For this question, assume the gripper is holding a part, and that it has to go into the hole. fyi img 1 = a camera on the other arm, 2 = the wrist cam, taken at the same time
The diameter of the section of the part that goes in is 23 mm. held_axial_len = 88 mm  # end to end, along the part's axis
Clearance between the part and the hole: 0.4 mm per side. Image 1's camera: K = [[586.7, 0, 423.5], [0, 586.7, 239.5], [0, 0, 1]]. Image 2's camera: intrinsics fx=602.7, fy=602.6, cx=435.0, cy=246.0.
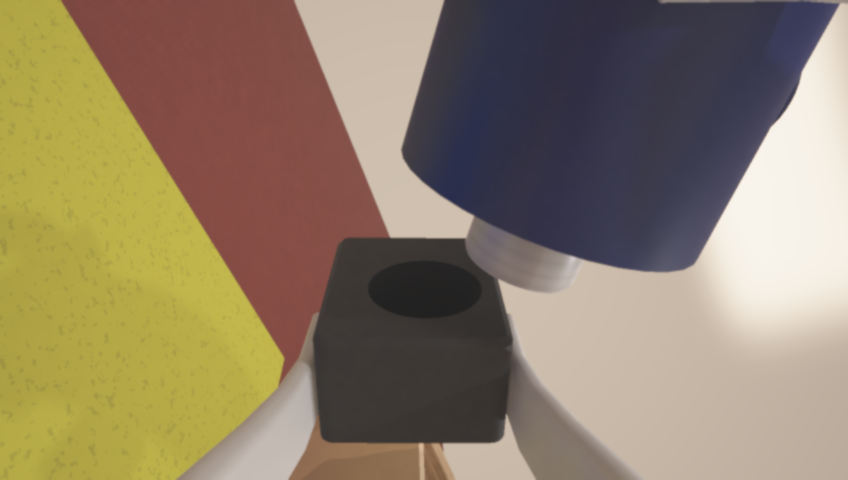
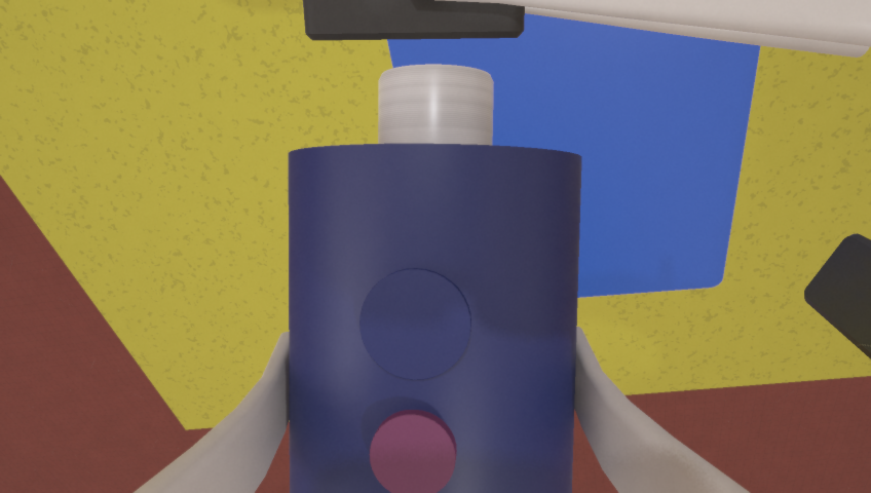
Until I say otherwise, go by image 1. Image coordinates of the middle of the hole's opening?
(424, 287)

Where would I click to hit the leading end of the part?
(517, 262)

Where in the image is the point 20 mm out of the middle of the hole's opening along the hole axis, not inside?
(426, 198)

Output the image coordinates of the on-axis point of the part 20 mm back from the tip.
(555, 171)

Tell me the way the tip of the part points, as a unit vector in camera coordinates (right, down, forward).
[-0.28, 0.87, 0.41]

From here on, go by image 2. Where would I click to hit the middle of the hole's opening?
(433, 38)

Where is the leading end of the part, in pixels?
(436, 76)

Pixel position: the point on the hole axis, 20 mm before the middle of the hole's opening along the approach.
(434, 127)

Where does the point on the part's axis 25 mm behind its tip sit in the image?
(434, 201)

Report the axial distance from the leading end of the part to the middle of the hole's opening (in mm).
7

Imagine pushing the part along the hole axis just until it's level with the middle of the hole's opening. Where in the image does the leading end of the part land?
(435, 39)

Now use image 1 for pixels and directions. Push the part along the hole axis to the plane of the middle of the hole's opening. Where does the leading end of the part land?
(515, 293)

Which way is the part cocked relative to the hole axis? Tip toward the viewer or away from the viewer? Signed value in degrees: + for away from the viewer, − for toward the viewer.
-1.8

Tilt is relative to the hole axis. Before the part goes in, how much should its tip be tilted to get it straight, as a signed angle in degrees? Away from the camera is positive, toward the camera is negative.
+1.8°

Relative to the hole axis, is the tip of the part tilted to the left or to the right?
left

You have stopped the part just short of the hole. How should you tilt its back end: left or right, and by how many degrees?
Left, 15.6°

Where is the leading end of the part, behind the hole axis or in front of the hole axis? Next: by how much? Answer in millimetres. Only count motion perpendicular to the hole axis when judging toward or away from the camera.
0 mm

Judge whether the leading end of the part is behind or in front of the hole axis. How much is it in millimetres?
0 mm
